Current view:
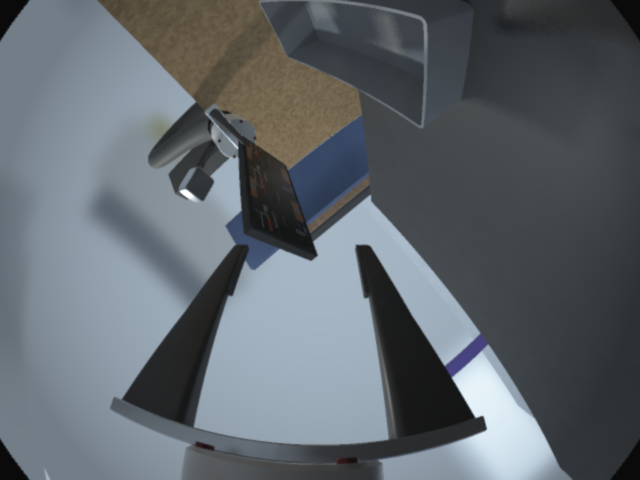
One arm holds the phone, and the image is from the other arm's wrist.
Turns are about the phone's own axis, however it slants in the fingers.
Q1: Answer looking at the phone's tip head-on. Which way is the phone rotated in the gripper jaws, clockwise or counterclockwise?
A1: Counterclockwise
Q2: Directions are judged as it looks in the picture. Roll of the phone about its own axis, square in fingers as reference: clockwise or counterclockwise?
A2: Counterclockwise
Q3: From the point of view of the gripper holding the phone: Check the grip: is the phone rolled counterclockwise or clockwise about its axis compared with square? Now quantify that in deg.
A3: 15° clockwise
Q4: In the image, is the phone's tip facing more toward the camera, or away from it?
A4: Toward
